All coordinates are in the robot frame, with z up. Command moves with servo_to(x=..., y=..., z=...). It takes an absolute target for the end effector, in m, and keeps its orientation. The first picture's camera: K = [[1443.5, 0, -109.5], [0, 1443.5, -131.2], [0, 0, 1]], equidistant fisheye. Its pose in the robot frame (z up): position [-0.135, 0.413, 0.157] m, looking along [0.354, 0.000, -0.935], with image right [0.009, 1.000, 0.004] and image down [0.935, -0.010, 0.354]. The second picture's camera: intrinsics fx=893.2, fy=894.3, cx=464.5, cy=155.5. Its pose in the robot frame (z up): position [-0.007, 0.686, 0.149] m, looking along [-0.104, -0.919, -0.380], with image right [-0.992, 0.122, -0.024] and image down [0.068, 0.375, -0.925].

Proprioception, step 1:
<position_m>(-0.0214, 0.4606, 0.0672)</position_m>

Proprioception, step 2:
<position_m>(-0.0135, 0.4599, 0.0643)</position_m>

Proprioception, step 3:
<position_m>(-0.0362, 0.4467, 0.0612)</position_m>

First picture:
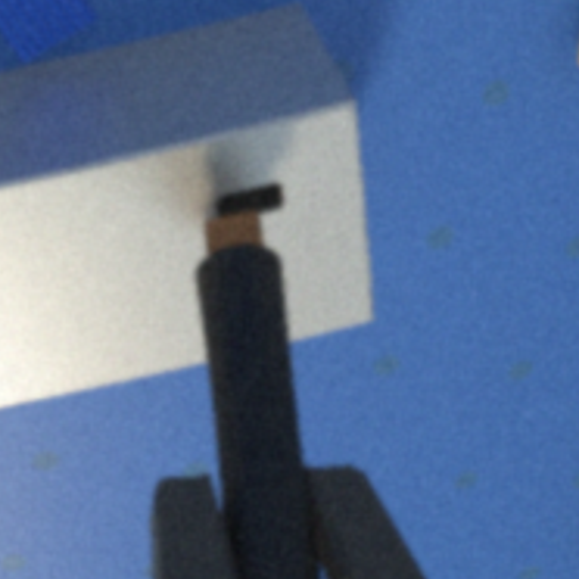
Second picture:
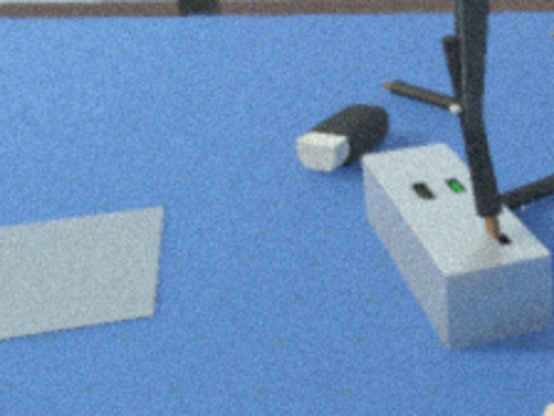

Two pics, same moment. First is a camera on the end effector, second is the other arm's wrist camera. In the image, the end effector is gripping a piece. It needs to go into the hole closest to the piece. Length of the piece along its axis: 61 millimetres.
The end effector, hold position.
servo_to(x=-0.0362, y=0.4467, z=0.0612)
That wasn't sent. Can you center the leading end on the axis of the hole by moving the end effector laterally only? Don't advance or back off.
servo_to(x=-0.0384, y=0.4486, z=0.0612)
